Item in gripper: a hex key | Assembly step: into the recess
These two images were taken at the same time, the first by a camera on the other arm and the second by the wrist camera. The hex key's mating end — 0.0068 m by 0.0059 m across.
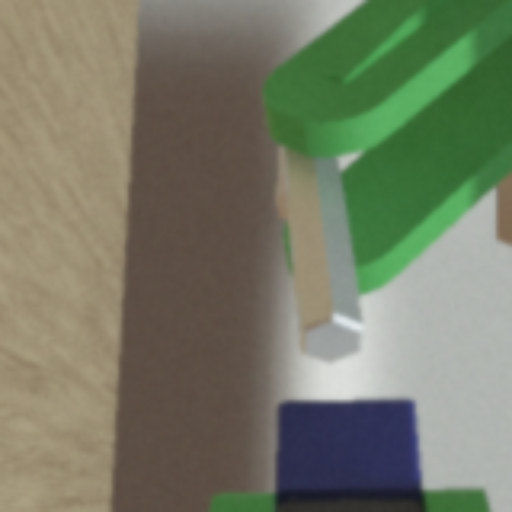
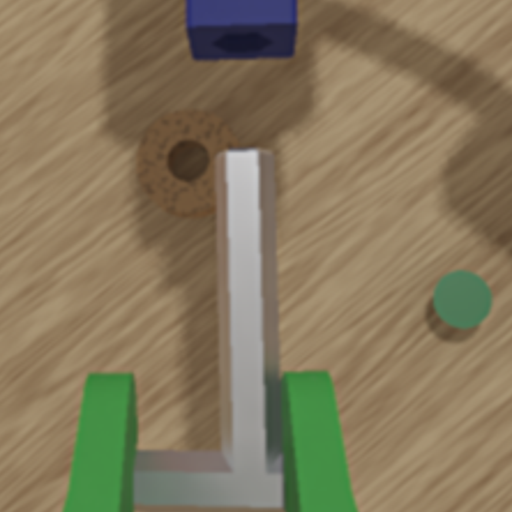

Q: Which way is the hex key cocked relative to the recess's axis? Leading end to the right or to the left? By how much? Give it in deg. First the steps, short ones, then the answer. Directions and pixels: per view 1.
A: Leading end at [332, 342]
20 mm back along its center line: [316, 211]
If it were straight, that would be at [330, 211]
The difference has a component of 14.1 px to the left
At about 9.19 px/mm, that's 14.1 / 9.19 = 1.5 mm
Its tail end leans asin(1.5 / 20) = 4° that way, so its leading end points to the right
=> 4° right
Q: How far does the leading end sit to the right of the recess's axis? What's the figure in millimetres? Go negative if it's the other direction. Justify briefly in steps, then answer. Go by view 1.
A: Leading end at [332, 342], recess at [347, 448]
Gap along the axis ≈ 13.0 mm
Pushed straight in, it lands at [333, 448]
Its miss has a component of 14.1 px to the left
Scale that way ≈ 11.49 px/mm
Offset = 14.1 / 11.49 = 1.2 mm
=> -1.2
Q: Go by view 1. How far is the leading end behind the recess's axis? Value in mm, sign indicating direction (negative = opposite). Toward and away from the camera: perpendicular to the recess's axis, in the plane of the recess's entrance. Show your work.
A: View 1: leading end at [332, 342], recess at [347, 448]
View 2: leading end at [244, 152], recess at [242, 43]
Let g be the gap along the axis, d the offset away from view 1's camera, and s the offset to the right in view 1
s ≈ -1.2 mm
In view 1 it looks 10.0 mm out along the axis: 0.77 g - 0.64 d = 10.0
In view 2 it looks 0.0 mm across the axis (right is positive): -1.0 d - 0.02 s = 0.0
Solving: g = 13.0 mm, d = 0.0 mm
=> 0.0
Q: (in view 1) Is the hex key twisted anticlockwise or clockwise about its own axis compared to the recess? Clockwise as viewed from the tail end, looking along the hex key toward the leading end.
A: anticlockwise
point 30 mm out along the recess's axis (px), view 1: [341, 228]
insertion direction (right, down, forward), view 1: [0.00, 0.64, -0.77]
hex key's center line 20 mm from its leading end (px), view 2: [248, 327]
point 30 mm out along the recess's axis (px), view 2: [247, 300]
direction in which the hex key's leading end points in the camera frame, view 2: [-0.02, -0.99, 0.14]
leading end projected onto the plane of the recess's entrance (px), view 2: [242, 46]
